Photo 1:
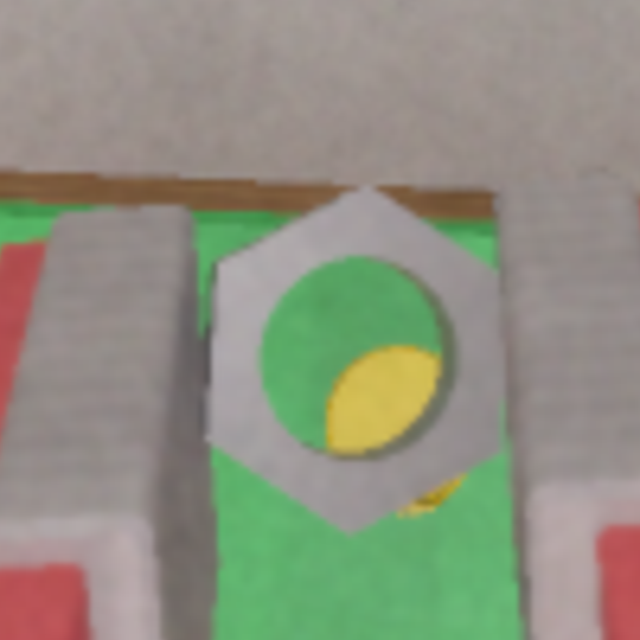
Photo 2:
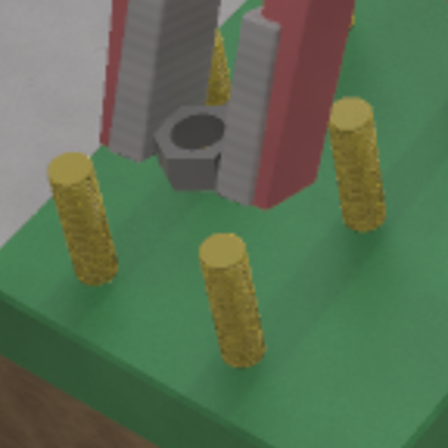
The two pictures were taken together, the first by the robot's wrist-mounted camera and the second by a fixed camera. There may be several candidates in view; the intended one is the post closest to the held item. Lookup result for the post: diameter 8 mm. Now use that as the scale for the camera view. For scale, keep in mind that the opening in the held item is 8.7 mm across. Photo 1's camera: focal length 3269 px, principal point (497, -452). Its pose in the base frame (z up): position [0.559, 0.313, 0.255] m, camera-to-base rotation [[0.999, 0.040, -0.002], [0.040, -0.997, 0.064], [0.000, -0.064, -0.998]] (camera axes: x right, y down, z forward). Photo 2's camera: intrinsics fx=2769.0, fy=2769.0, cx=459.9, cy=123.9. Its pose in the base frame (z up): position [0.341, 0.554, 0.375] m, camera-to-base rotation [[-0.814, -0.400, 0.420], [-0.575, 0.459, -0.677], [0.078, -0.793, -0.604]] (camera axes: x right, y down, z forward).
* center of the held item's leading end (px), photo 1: (345, 353)
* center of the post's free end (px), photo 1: (399, 420)
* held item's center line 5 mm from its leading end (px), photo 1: (355, 357)
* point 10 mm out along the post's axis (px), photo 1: (395, 409)
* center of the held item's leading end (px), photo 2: (205, 164)
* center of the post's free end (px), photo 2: (221, 250)
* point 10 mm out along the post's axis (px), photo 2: (213, 212)
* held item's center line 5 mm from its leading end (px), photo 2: (199, 140)
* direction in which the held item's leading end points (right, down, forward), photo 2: [0.11, 0.76, 0.64]
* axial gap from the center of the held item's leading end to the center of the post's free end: 24.7 mm
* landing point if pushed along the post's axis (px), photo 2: (225, 261)
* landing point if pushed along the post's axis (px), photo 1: (361, 389)
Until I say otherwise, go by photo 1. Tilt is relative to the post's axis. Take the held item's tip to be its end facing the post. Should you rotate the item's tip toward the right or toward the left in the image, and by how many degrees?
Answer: Toward the right, 7°
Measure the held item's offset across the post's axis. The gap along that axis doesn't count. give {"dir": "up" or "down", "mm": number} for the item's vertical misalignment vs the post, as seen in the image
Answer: {"dir": "up", "mm": 1.6}
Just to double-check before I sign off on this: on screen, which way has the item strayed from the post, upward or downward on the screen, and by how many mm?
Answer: Upward, 1.6 mm
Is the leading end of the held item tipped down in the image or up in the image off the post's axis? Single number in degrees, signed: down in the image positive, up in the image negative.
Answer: -6
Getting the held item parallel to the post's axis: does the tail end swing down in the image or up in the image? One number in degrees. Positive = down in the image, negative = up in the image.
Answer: -6
